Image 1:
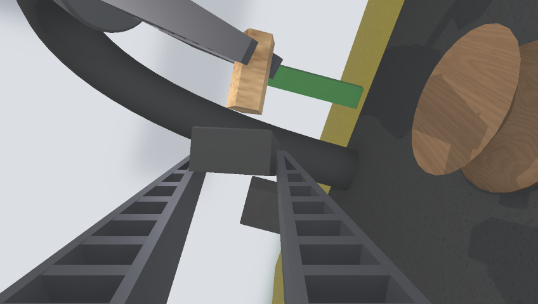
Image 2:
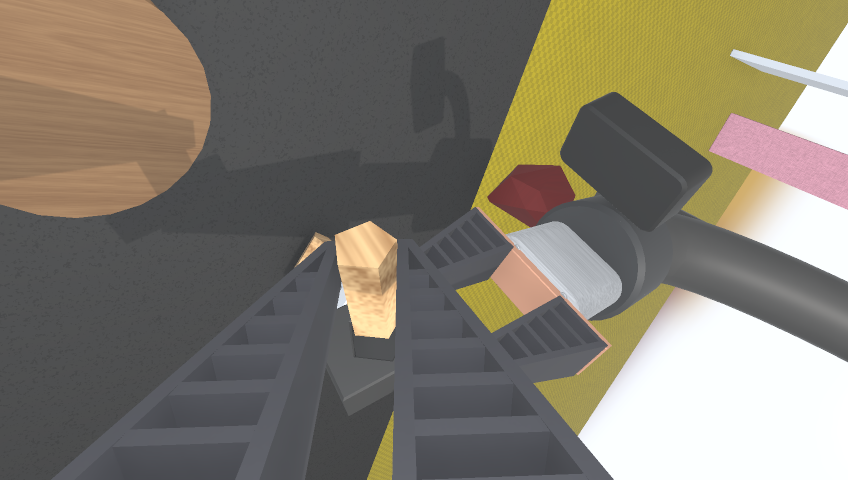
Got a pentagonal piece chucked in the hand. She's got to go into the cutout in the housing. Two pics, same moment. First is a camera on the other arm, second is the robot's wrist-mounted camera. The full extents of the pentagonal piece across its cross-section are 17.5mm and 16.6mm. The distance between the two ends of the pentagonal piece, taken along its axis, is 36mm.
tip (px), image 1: (244, 110)
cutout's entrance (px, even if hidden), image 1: (242, 136)
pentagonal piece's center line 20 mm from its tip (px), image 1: (252, 69)
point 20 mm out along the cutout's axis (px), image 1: (245, 94)
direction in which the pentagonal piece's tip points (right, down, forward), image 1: [-0.18, 0.98, -0.04]
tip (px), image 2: (376, 316)
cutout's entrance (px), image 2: (377, 333)
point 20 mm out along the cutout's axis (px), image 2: (373, 306)
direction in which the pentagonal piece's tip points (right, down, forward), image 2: [0.03, 0.67, 0.74]
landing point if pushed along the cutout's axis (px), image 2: (378, 332)
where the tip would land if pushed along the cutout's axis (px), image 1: (243, 136)
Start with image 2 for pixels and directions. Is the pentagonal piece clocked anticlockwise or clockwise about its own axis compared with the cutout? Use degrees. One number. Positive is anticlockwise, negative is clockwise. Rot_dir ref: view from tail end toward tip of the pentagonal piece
-1
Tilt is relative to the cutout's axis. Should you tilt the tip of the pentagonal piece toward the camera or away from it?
away
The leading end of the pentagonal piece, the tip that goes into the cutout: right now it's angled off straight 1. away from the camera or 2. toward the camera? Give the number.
2
